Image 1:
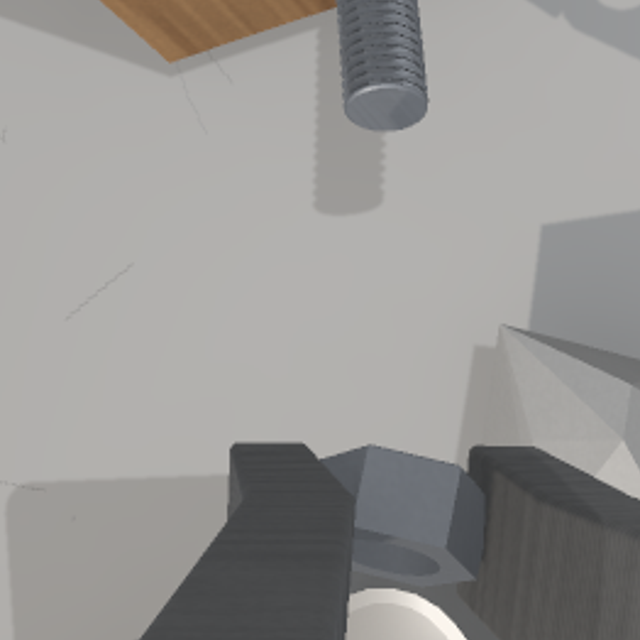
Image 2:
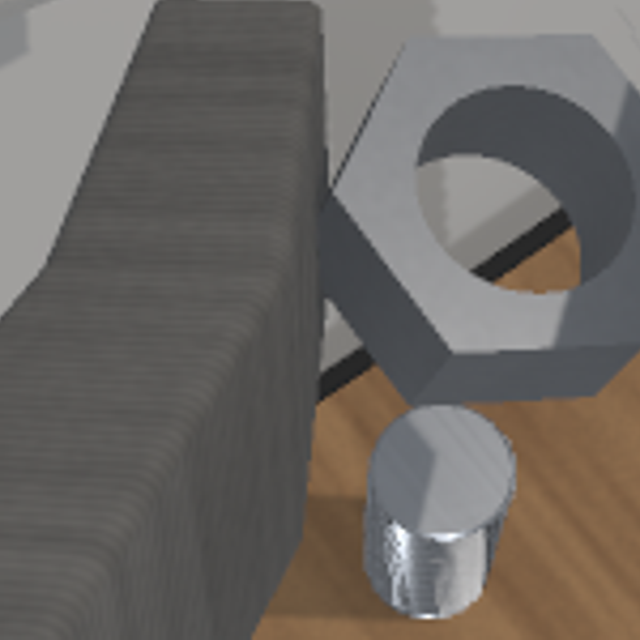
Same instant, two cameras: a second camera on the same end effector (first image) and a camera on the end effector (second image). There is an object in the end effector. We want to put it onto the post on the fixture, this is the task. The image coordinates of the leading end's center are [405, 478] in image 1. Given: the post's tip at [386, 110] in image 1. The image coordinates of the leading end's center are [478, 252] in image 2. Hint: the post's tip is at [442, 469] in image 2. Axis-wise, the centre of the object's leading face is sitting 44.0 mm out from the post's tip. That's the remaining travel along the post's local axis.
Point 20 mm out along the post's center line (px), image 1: [396, 265]
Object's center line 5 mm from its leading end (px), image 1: [395, 525]
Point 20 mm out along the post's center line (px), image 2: [456, 388]
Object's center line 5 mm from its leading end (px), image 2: [505, 215]
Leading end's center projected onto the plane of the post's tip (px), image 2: [442, 466]
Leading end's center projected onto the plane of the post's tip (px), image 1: [386, 111]

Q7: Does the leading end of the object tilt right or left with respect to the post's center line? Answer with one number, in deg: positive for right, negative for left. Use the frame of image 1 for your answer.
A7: 13

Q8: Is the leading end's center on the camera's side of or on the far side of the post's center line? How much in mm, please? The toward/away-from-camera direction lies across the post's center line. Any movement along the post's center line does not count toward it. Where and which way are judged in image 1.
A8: 0 mm

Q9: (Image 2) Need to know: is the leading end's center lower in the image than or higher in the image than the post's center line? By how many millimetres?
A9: 0 mm
